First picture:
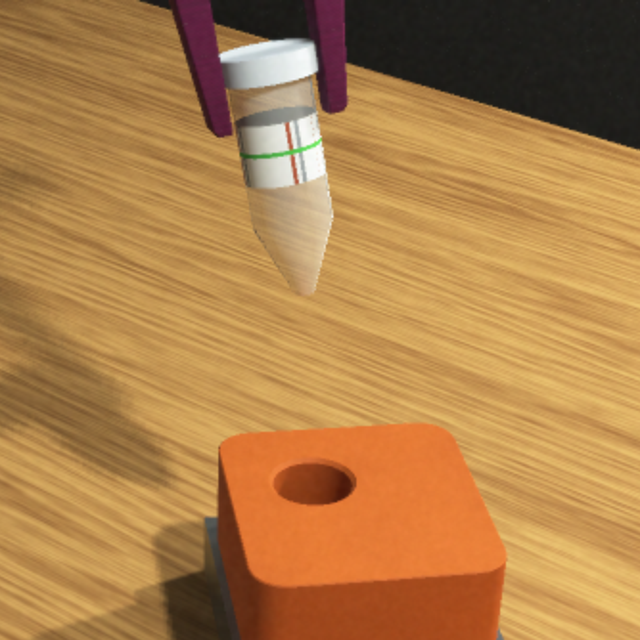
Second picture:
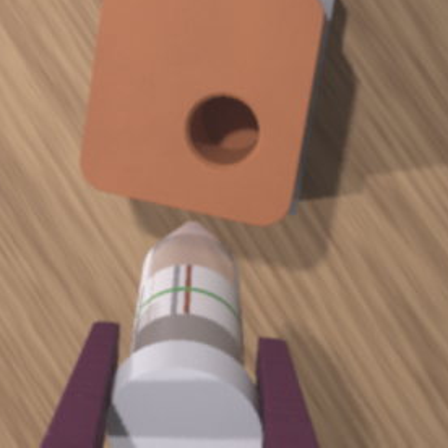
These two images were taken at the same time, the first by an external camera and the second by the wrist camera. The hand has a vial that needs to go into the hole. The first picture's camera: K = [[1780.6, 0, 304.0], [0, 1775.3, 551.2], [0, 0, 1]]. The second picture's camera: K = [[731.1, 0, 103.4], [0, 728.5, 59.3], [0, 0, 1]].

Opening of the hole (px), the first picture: (312, 480)
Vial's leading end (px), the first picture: (304, 292)
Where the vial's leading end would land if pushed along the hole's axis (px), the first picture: (298, 448)
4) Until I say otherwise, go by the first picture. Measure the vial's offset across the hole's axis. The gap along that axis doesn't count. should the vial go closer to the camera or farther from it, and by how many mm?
closer to the camera, 15.5 mm
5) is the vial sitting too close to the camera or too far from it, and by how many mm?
too far from the camera, 15.5 mm
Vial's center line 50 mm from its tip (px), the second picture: (185, 388)
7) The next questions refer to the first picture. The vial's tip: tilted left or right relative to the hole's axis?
Right
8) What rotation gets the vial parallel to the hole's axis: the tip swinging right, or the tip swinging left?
Left
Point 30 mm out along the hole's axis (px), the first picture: (317, 378)
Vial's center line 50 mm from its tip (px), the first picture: (270, 90)
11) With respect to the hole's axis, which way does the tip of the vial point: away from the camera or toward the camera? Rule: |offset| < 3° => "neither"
Toward
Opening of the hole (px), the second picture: (223, 131)
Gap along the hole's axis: 45.3 mm
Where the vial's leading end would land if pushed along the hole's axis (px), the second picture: (217, 185)
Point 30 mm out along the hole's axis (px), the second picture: (209, 150)
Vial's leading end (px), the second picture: (193, 230)
